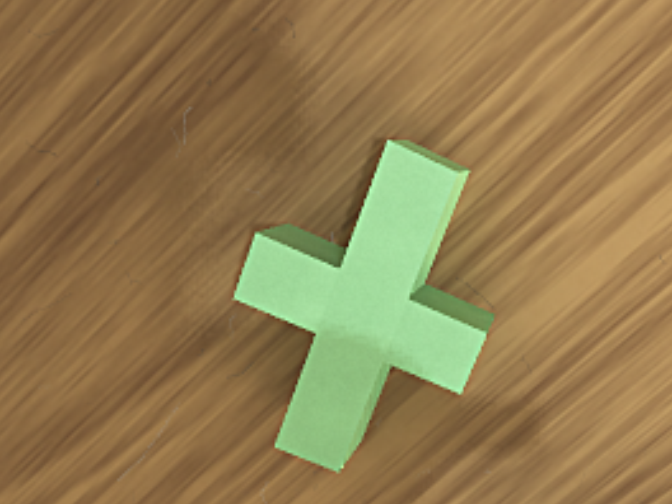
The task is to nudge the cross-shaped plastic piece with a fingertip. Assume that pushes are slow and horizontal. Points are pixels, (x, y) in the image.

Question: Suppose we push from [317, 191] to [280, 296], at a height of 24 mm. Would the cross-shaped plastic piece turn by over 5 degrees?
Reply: Yes.
